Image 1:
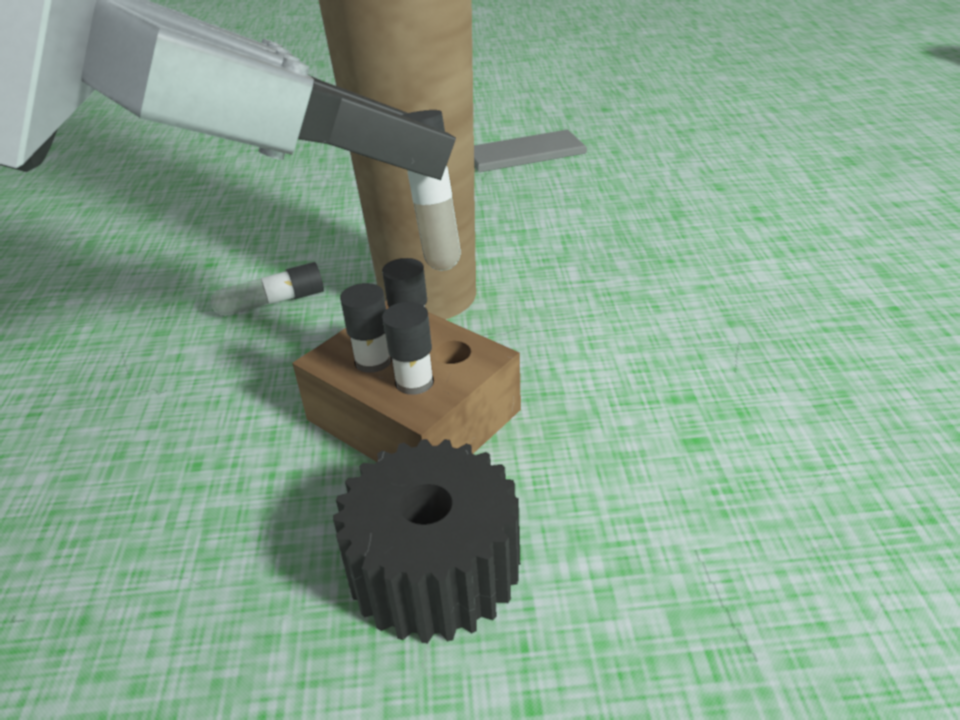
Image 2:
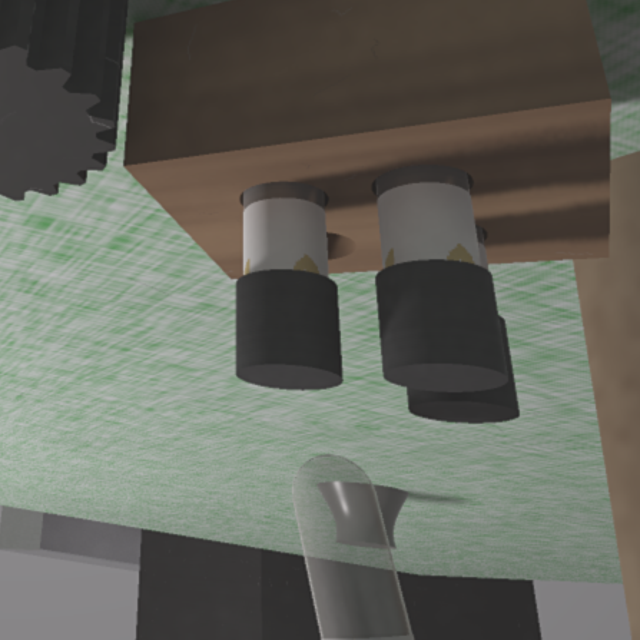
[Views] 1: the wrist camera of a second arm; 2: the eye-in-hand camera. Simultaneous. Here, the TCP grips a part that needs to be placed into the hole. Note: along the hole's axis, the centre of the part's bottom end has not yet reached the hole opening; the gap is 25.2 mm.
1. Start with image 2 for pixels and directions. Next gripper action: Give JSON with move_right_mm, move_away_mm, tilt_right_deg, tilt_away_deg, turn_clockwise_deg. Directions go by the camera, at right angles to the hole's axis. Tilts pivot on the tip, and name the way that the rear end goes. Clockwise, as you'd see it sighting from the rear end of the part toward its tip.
{"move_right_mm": 0.1, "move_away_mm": 0.0, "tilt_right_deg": -11, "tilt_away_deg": -2, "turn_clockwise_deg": 0}
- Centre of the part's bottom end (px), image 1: (444,268)
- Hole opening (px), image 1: (452,352)
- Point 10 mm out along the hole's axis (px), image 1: (449,320)
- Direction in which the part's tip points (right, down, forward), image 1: [0.14, 0.87, 0.48]
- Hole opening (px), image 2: (315,246)
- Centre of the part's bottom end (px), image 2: (324,455)
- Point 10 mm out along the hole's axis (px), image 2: (318,323)
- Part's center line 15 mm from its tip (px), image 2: (359,608)
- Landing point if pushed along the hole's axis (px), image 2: (314,246)
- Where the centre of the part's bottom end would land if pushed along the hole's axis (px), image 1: (452,352)
